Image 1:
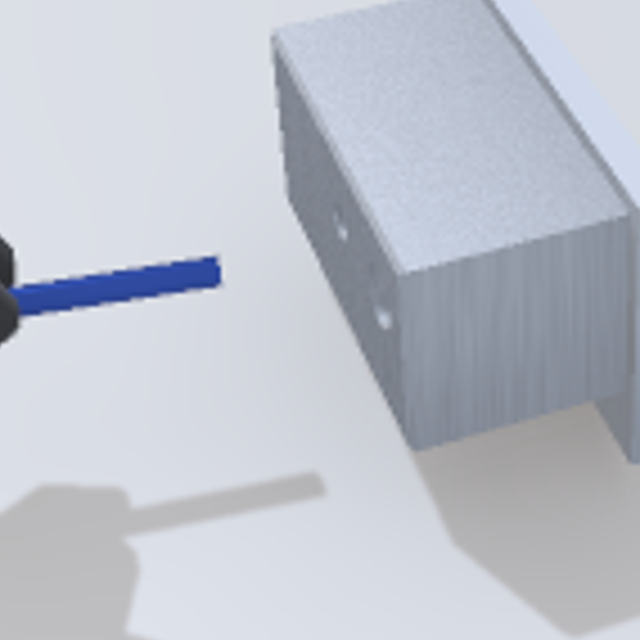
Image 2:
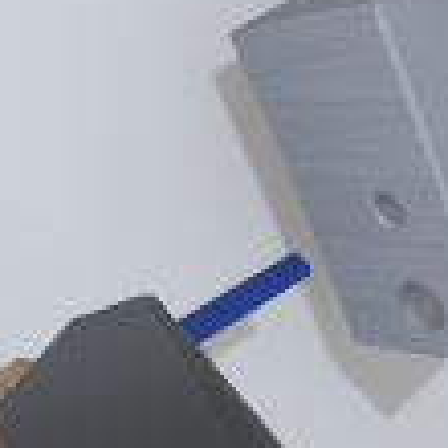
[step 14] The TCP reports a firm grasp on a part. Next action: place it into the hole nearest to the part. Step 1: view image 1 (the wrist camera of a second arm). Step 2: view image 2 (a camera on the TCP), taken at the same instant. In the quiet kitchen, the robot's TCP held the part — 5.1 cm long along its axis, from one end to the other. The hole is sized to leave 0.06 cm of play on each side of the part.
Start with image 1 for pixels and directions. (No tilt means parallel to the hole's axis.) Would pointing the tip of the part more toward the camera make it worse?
Yes
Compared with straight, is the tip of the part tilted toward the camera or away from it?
The tip is tilted 4.6° toward the camera.
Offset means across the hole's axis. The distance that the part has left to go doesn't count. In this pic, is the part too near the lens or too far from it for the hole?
Too far
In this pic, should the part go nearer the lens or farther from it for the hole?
Nearer
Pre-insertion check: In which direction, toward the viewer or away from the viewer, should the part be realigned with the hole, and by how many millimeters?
Toward the viewer, 2.8 mm
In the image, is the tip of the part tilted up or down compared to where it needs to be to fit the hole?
down
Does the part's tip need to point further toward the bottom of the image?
No
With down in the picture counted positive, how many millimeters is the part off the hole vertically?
2.9 mm
